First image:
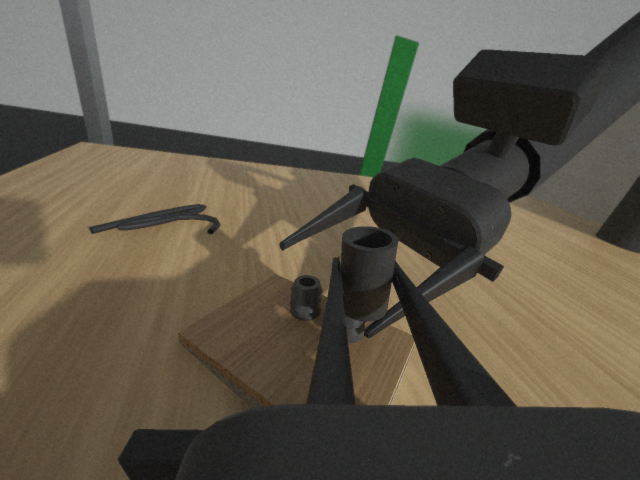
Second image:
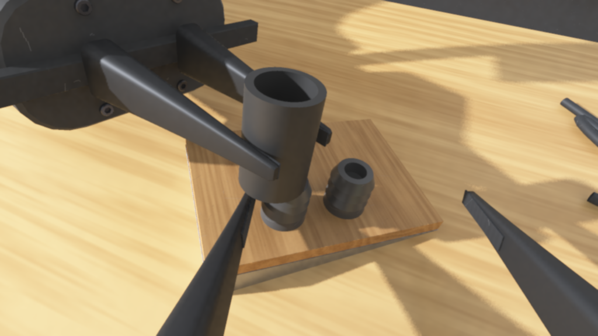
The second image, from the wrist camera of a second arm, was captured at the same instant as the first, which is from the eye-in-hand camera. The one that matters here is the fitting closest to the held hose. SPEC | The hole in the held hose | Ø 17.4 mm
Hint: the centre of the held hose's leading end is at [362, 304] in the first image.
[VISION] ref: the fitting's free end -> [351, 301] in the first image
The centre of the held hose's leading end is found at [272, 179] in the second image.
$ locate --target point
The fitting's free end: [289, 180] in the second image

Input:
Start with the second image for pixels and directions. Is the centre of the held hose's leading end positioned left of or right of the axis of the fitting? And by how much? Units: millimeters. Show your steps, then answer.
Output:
Leading end at [272, 179], fitting at [289, 180]
Gap along the axis ≈ 1.0 mm
Pushed straight on, it lands at [272, 181]
Its miss has a component of 16.7 px left
Scale that way ≈ 2.98 px/mm
Offset = 16.7 / 2.98 = 5.6 mm
So: left, 5.6 mm
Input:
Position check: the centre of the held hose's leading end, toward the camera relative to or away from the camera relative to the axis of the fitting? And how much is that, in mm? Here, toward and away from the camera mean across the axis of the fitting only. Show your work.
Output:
The second image: leading end at [272, 179], fitting at [289, 180]
The first image: leading end at [362, 304], fitting at [351, 301]
Let g be the gap along the axis, d the offset away from the second image's camera, and s the offset to the right in the second image
s ≈ -5.6 mm
In the second image it looks -0.9 mm out along the axis: 0.69 g + 0.73 d + 0.03 s = -0.9
In the first image it looks -0.6 mm out along the axis: 0.81 g - 0.43 d + 0.41 s = -0.6
Solving: g = 1.0 mm, d = -2.0 mm
So: toward, 2.0 mm
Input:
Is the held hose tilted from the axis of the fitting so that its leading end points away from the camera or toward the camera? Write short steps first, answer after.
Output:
Leading end at [272, 179]
30 mm back along its center line: [284, 100]
If it were straight, that would be at [282, 104]
The difference has a component of 5.3 px away from the camera
At about 2.09 px/mm, that's 5.3 / 2.09 = 2.5 mm
Its tail end leans asin(2.5 / 30) = 5° that way, so its leading end points toward the camera
So: toward
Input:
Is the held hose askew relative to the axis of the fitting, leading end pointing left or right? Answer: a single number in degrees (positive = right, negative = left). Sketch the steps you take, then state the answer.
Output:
Leading end at [272, 179]
30 mm back along its center line: [284, 100]
If it were straight, that would be at [282, 104]
The difference has a component of 0.3 px right
At about 3.67 px/mm, that's 0.3 / 3.67 = 0.1 mm
Its tail end leans asin(0.1 / 30) = 0° that way
So: 0
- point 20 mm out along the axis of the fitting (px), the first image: [357, 264]
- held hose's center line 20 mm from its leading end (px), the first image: [366, 267]
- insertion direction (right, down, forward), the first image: [-0.08, 0.91, 0.41]
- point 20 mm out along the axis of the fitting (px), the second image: [297, 134]
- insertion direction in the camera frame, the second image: [-0.16, 0.70, 0.70]
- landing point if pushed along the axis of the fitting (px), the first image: [362, 306]
